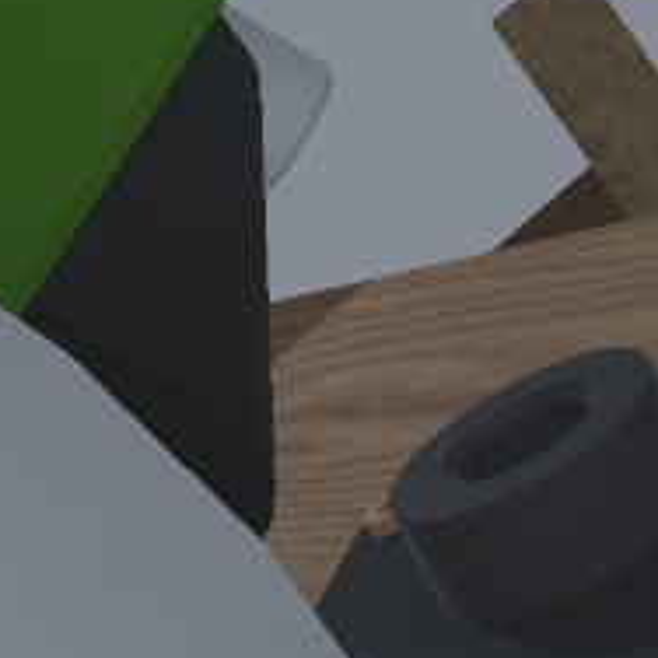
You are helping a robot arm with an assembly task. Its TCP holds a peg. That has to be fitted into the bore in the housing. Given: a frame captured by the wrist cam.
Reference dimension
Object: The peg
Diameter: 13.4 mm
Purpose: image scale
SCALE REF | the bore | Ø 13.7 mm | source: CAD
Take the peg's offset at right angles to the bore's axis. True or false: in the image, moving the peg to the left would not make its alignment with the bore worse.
False

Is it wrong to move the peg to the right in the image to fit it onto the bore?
No

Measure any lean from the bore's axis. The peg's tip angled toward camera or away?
away

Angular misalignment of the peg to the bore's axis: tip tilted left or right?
Right

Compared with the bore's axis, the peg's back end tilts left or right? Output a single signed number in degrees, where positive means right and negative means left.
-29

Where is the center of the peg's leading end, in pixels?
(297, 135)

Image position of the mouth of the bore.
(518, 430)

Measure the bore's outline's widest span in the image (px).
153

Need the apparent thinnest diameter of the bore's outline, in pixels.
49

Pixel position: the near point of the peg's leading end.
(304, 145)

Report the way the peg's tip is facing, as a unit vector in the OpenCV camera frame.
[0.85, 0.52, 0.10]

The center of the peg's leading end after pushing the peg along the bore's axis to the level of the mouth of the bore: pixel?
(477, 454)

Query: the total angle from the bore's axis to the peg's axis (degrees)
29
